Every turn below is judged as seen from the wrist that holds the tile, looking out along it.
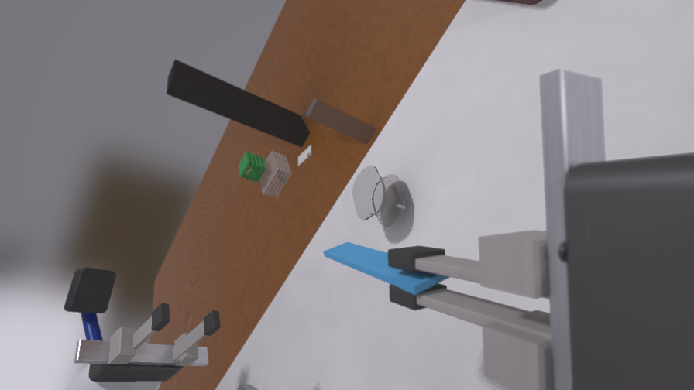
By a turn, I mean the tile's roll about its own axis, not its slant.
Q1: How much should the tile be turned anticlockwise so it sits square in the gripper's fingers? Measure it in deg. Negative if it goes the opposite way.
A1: -16
